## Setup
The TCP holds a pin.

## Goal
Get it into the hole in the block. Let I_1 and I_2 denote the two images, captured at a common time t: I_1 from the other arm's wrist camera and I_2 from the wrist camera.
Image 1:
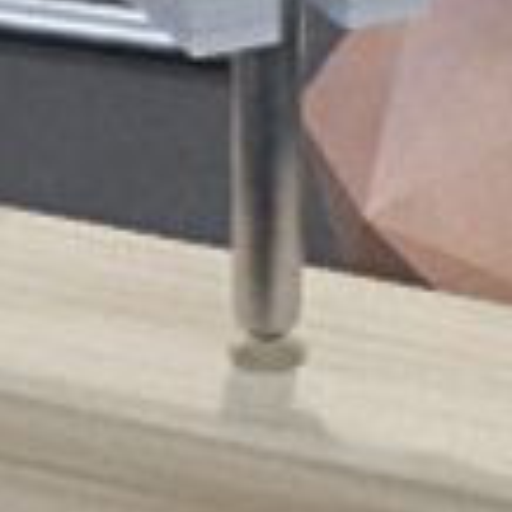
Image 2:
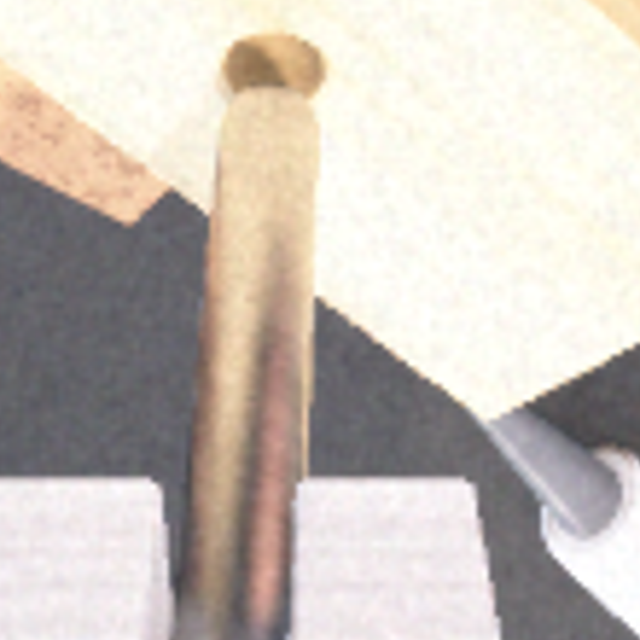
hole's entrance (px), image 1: (267, 353)
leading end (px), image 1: (267, 337)
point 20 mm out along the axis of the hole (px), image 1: (267, 175)
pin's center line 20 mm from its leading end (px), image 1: (268, 156)
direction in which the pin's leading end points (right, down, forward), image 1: [-0.02, 0.88, 0.47]
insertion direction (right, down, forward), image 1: [-0.02, 0.87, 0.49]
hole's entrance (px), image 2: (273, 76)
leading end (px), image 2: (271, 96)
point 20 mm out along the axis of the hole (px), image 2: (253, 328)
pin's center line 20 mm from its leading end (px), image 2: (254, 350)
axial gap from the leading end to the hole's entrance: 1.8 mm
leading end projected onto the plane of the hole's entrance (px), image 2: (273, 76)
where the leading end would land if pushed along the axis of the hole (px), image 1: (267, 353)
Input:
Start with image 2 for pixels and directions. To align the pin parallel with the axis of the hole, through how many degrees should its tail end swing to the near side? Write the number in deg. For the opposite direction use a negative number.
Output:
-1.2
